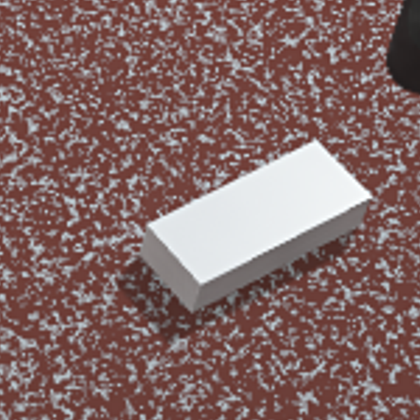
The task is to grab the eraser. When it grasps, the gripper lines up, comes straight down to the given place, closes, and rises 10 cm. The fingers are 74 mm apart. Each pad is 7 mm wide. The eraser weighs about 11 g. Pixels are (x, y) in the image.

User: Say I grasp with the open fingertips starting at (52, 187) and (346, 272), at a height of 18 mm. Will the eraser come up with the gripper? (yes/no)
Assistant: no
